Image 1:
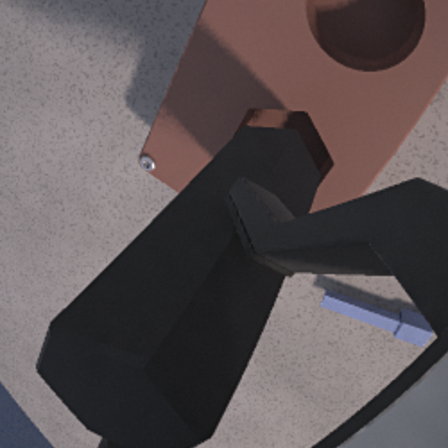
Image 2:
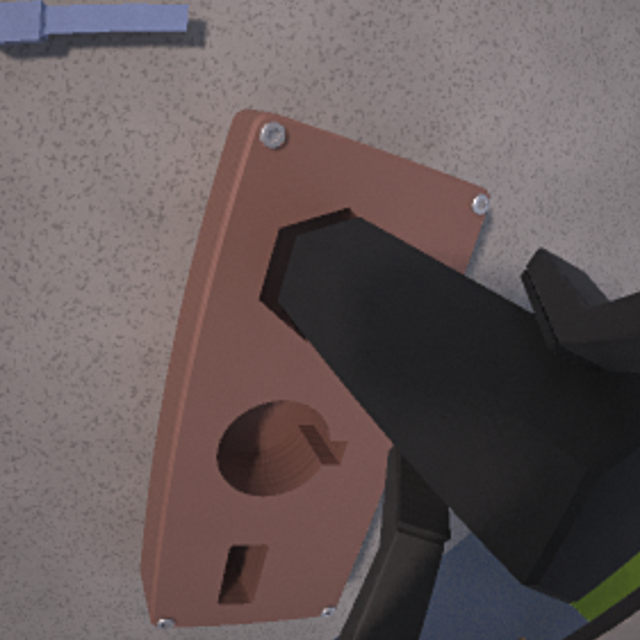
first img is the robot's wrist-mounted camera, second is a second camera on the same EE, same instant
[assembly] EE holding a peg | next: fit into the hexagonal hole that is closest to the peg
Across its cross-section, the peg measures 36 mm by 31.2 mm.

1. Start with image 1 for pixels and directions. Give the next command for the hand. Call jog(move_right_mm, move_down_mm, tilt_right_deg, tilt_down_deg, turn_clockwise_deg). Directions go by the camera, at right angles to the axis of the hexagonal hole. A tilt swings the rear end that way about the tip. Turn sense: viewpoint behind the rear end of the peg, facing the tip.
jog(0.7, -1.7, 0, 0, 0)
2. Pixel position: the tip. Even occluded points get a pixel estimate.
(270, 169)
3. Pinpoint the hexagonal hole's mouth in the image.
(277, 158)
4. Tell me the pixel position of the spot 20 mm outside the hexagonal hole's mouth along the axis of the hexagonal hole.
(263, 181)
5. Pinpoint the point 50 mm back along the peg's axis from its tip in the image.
(221, 247)
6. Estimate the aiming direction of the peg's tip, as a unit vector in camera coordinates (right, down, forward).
[0.49, -0.41, 0.77]
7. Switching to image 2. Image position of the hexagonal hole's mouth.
(326, 276)
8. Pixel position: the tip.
(337, 278)
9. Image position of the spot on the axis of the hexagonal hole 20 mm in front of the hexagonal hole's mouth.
(355, 302)
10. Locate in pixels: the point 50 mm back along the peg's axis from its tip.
(434, 360)
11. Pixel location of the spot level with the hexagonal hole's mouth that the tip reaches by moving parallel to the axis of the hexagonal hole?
(328, 270)
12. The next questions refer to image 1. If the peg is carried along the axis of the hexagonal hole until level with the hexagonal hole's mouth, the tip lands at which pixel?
(275, 161)
